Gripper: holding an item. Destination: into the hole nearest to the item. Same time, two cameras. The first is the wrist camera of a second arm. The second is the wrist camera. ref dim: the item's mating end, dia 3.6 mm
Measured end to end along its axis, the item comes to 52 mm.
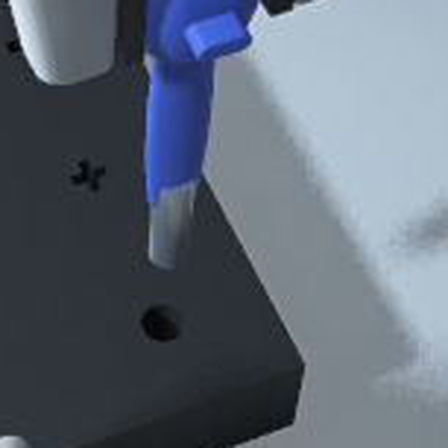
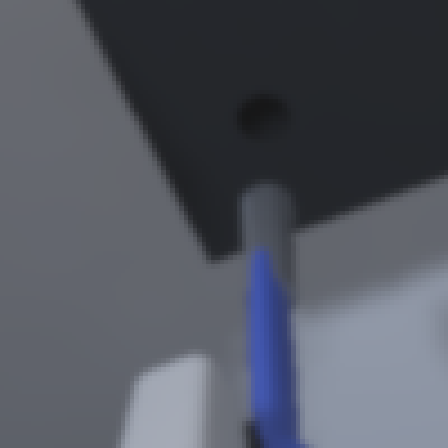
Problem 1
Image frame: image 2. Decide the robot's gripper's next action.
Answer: It's lined up and straight, so guide it straight in.
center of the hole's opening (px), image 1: [162, 322]
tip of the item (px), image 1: [168, 252]
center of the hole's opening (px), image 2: [263, 118]
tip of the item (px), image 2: [267, 203]
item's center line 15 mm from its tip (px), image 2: [272, 326]
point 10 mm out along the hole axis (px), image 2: [266, 188]
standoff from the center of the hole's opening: 12 mm
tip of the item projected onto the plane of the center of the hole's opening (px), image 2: [263, 118]
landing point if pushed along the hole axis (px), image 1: [162, 322]
